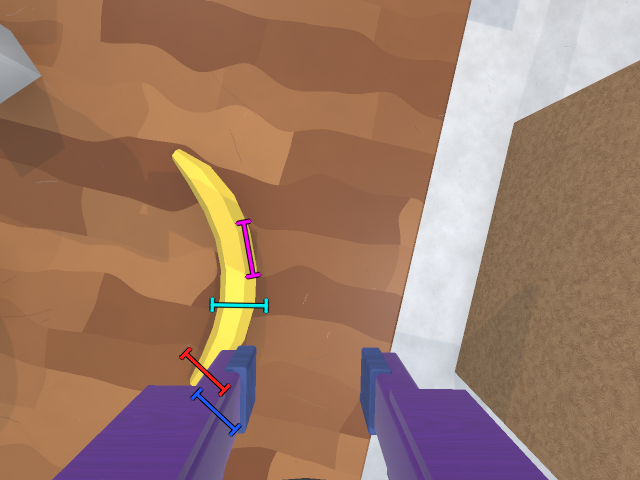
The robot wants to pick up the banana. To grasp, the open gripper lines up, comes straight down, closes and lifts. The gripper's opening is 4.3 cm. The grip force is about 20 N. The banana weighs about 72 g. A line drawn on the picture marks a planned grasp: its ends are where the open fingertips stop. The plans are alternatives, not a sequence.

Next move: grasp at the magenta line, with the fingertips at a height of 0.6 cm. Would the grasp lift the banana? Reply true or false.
false

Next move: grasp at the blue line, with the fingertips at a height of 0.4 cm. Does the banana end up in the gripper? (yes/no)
no
